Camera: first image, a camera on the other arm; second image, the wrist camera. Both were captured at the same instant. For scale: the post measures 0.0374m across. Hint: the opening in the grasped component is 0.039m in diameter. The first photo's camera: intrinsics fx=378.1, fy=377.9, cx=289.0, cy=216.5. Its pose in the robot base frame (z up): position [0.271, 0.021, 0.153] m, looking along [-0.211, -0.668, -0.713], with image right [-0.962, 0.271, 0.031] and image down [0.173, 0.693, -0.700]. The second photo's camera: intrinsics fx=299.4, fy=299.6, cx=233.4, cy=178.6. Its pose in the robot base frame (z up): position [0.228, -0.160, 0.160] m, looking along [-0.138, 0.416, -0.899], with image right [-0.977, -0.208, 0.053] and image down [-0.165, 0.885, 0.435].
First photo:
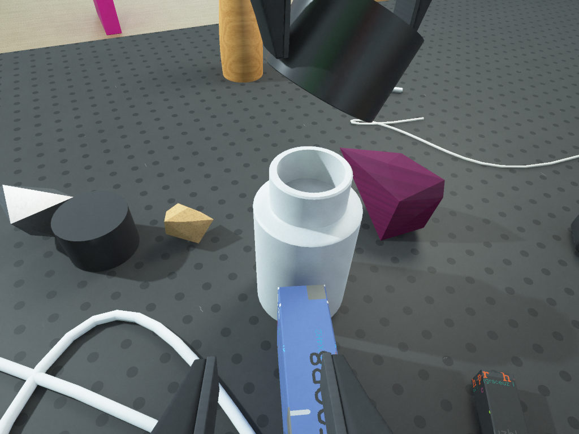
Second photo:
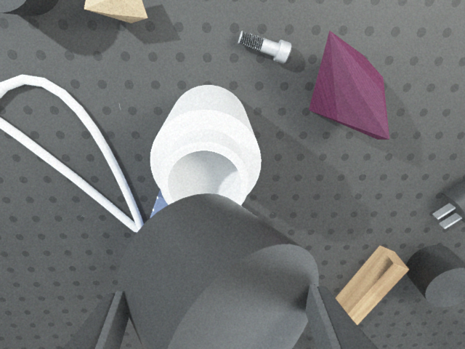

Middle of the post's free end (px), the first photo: (311, 169)
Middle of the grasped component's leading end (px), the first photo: (319, 90)
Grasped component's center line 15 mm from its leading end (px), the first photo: (342, 50)
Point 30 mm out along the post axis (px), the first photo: (316, 108)
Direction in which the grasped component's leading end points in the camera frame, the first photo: [-0.48, 0.78, 0.41]
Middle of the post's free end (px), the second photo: (204, 185)
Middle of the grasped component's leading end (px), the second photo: (192, 260)
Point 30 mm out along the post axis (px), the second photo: (201, 226)
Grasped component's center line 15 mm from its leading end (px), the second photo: (218, 290)
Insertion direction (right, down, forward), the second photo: [-0.05, -0.43, 0.90]
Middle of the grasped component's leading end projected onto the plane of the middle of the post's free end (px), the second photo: (199, 195)
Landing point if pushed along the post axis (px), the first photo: (311, 177)
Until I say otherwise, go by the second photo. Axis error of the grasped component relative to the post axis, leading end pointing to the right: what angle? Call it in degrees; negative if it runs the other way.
-31
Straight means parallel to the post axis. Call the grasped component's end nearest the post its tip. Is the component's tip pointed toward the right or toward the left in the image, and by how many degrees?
Toward the left, 31°
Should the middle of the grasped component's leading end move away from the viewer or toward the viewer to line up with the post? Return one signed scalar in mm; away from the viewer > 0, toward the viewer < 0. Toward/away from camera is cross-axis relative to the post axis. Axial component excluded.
-5.3
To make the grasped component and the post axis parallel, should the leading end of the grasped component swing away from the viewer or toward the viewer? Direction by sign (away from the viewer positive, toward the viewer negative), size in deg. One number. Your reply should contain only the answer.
-6
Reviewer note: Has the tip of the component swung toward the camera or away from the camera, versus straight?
The tip has swung 6° away from the camera.
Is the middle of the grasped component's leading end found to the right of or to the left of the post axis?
Left
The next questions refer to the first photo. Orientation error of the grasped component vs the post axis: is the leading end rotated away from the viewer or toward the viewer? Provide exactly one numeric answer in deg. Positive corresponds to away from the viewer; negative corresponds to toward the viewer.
-20
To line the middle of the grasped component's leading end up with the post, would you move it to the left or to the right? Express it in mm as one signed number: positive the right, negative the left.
-0.6
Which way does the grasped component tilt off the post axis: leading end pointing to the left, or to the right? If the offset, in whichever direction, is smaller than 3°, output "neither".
Left
